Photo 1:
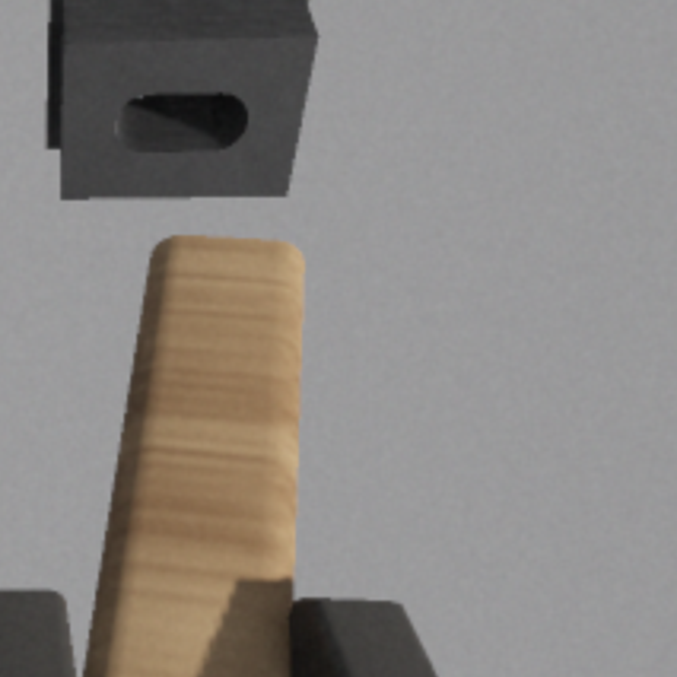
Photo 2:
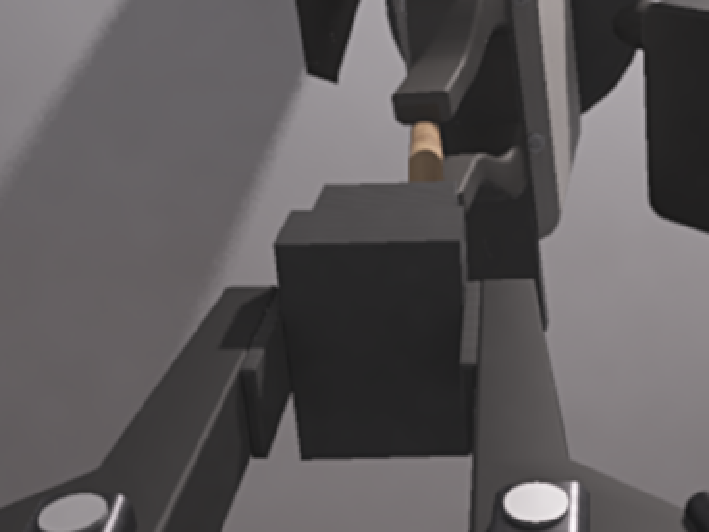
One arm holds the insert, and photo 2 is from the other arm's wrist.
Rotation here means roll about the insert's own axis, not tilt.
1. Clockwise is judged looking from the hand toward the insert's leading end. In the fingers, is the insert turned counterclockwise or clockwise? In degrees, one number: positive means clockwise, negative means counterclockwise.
-7.0
